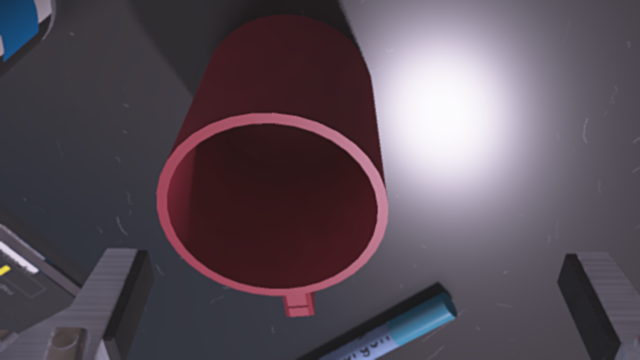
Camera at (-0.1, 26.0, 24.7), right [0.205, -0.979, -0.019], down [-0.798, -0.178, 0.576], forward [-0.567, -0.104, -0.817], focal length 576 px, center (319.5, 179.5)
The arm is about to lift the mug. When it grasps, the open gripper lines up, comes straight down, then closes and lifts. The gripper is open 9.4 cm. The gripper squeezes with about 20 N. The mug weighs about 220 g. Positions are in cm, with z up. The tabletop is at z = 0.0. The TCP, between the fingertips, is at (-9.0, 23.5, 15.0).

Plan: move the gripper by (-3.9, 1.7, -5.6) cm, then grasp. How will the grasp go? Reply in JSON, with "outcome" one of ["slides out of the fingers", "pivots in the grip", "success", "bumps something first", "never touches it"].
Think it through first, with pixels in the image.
Open fingertips: (140, 225) and (412, 227)
Their height above the table: 9.4 cm
Way in: clear.
Between the pads: nothing. They close 0.5 cm short of it.
Answer: {"outcome": "never touches it"}

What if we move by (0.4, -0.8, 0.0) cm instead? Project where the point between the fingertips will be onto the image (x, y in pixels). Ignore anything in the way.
(392, 258)

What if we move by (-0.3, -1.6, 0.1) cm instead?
(419, 286)

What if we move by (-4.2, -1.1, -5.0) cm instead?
(352, 256)

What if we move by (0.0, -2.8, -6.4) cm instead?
(433, 142)

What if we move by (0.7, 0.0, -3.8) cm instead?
(356, 151)
